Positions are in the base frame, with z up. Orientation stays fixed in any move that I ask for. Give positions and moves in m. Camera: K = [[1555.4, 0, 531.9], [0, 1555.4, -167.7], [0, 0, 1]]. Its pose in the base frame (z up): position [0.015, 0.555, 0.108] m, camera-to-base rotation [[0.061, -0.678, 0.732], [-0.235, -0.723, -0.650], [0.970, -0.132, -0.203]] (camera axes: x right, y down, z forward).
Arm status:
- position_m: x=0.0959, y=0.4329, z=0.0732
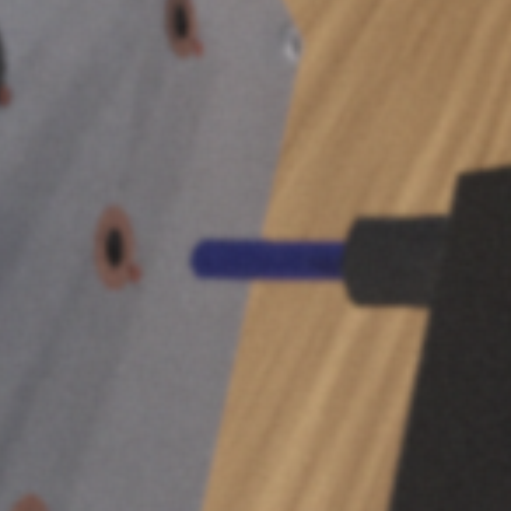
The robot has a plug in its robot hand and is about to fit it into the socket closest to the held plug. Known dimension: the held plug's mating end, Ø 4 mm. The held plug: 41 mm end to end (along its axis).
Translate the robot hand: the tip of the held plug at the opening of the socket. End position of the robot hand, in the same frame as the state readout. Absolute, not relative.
x=0.0987, y=0.4320, z=0.0631
